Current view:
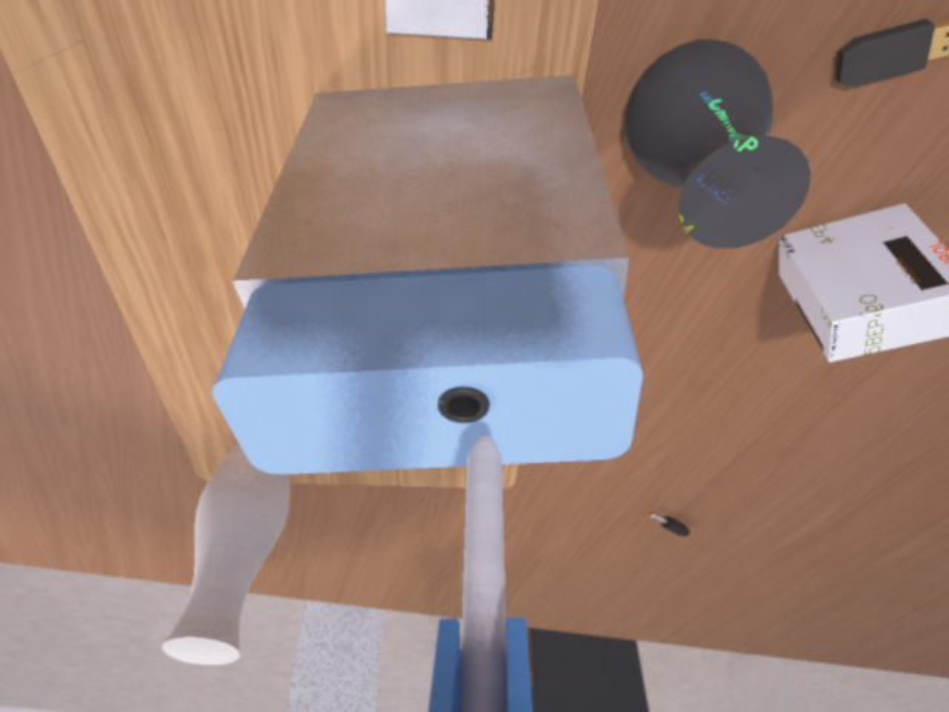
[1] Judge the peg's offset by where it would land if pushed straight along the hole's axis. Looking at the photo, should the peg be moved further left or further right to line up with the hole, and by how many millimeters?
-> Further left, 5.0 mm
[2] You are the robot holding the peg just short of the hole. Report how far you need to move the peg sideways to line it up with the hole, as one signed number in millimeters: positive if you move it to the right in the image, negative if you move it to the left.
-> -5.0 mm
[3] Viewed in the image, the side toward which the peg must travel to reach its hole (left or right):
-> Left
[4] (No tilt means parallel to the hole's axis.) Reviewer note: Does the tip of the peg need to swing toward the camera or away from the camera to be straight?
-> The tip needs to swing 6° toward the camera.
